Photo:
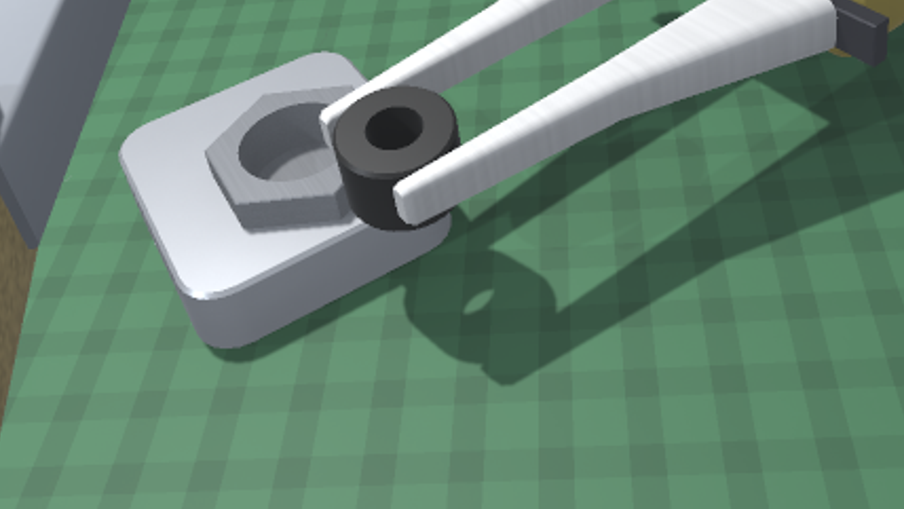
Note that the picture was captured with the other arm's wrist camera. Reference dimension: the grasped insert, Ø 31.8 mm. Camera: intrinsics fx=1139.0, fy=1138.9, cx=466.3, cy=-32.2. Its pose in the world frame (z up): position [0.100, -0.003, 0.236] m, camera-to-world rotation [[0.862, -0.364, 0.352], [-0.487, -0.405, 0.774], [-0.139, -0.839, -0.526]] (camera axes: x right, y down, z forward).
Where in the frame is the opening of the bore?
[296, 140]

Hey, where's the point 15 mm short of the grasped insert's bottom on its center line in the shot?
[397, 144]

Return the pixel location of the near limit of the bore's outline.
[304, 178]

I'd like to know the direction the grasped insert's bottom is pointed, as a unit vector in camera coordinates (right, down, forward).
[0.11, 0.78, 0.62]

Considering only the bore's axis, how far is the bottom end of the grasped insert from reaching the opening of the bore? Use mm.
3.7 mm

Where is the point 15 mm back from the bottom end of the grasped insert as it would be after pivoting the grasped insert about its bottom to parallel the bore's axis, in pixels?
[396, 139]

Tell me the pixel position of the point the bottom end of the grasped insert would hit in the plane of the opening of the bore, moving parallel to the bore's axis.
[408, 193]

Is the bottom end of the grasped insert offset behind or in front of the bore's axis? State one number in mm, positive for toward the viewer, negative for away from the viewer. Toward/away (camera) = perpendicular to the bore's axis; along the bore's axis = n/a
34.3

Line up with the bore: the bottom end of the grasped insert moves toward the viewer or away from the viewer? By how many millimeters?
Away, 34.3 mm

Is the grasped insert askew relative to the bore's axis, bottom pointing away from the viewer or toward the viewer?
Away

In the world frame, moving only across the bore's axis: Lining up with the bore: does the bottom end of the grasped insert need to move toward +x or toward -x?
-x

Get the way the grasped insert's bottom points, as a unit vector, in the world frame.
[0.03, 0.11, -0.99]

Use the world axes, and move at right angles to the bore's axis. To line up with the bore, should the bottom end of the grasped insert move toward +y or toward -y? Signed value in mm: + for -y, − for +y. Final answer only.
-39.8

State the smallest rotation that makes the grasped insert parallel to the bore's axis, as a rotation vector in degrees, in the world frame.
[-6, 2, 0]

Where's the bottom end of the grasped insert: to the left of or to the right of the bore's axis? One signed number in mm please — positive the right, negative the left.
25.9

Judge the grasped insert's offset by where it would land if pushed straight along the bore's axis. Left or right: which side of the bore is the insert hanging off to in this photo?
right

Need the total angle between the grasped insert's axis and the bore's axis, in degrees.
7 degrees
